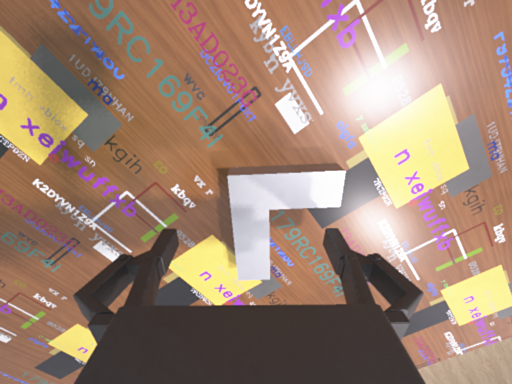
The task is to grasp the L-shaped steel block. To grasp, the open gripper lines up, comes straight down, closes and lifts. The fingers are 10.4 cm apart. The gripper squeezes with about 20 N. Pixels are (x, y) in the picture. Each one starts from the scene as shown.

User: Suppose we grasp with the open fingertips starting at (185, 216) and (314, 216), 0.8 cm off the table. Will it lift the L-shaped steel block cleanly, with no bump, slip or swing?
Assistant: Yes

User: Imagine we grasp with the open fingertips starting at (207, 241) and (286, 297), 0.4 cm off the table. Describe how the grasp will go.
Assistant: It slips out as the fingers close.

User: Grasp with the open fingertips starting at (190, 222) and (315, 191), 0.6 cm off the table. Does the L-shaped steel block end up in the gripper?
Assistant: No

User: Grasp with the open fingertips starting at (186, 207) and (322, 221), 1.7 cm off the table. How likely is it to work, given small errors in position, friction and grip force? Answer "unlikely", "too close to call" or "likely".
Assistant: too close to call

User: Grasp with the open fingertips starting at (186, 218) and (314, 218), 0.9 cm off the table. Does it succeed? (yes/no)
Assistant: yes

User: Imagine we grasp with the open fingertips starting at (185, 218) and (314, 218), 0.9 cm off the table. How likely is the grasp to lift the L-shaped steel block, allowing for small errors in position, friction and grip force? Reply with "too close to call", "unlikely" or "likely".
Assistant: likely

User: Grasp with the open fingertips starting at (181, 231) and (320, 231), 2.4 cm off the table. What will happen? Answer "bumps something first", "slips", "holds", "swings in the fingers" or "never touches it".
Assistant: never touches it

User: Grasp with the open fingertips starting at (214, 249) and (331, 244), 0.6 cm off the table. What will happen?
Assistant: It swings in the fingers, since they grip too far from its center of mass.

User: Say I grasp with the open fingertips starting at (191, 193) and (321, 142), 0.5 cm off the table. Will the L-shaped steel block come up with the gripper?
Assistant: No

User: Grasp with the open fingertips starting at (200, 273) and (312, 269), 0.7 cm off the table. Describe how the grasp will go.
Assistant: It swings in the fingers, since they grip too far from its center of mass.
